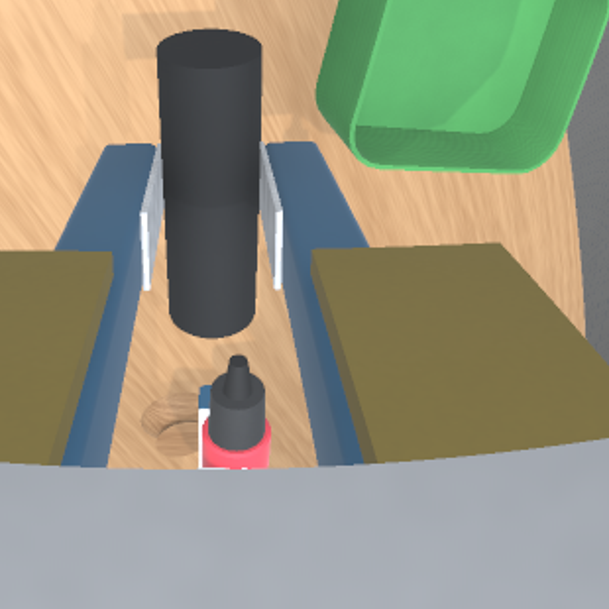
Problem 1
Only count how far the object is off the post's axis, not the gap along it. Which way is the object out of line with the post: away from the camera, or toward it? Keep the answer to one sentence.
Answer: It is out of line away from the camera.
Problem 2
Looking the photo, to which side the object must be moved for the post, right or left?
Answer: Right
